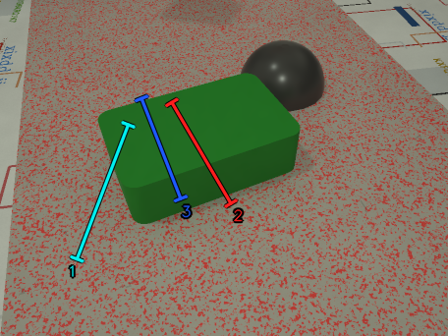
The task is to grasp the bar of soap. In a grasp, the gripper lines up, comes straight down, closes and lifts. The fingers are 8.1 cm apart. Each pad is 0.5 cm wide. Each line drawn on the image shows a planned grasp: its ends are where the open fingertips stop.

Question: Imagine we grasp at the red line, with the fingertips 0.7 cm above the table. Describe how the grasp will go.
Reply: It's held firmly, and lifts cleanly.
